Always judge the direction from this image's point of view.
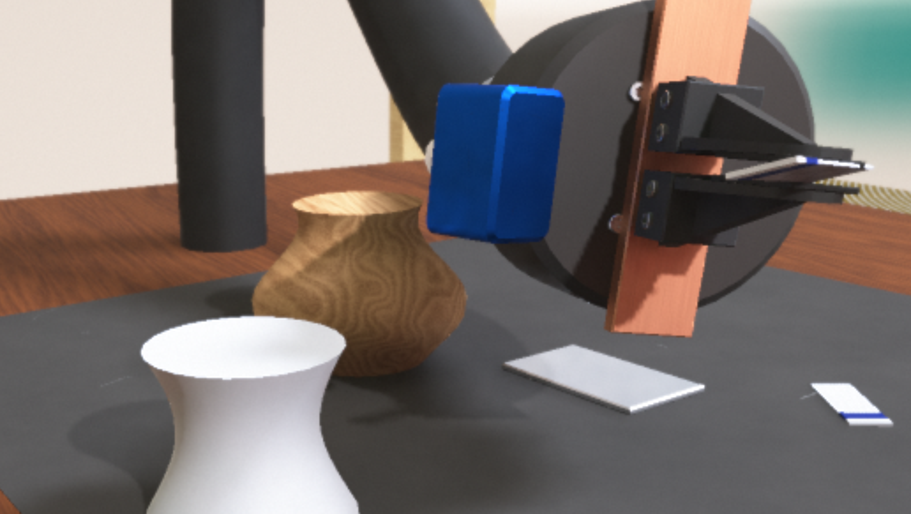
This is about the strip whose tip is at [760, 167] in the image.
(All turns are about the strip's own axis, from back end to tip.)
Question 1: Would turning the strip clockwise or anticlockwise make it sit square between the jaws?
clockwise
